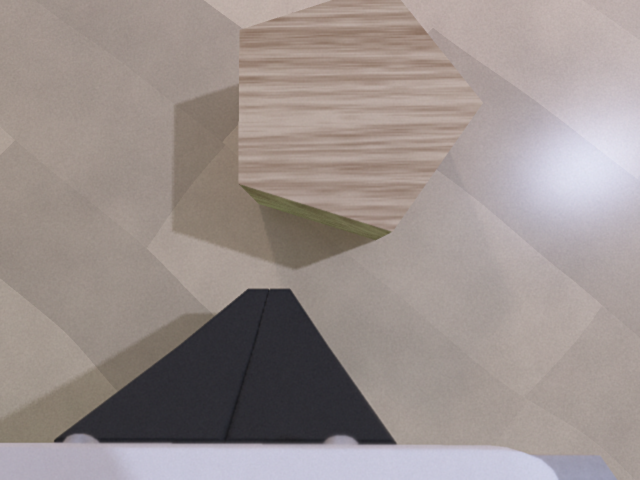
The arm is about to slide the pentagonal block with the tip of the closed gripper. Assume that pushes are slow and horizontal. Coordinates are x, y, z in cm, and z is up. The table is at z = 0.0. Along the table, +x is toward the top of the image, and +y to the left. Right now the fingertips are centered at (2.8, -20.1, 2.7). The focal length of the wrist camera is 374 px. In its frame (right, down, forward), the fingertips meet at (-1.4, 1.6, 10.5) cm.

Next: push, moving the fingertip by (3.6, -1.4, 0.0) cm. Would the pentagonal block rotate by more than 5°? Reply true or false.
false

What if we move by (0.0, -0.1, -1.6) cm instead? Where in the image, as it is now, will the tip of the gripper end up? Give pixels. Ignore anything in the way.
(279, 292)
